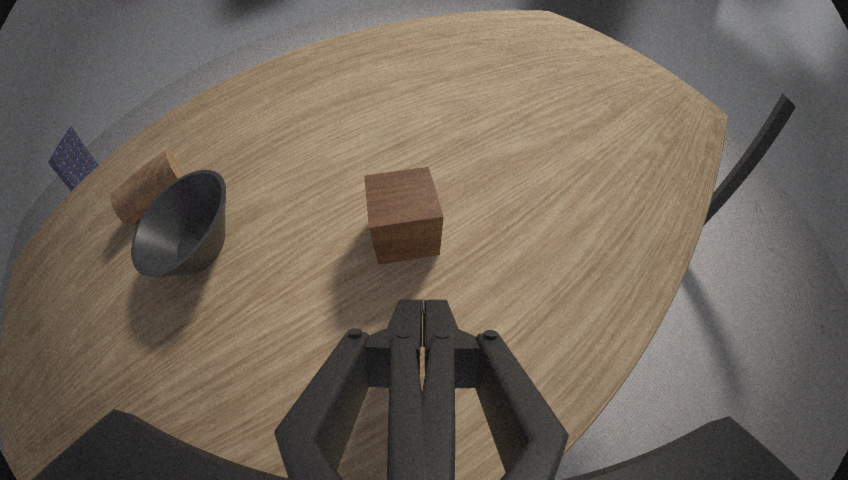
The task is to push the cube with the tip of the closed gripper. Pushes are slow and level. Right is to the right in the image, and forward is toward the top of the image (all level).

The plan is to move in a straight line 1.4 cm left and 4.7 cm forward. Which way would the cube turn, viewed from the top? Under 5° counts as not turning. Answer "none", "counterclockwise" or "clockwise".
clockwise

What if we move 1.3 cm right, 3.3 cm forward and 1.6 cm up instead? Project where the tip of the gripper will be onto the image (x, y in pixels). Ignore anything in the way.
(452, 233)
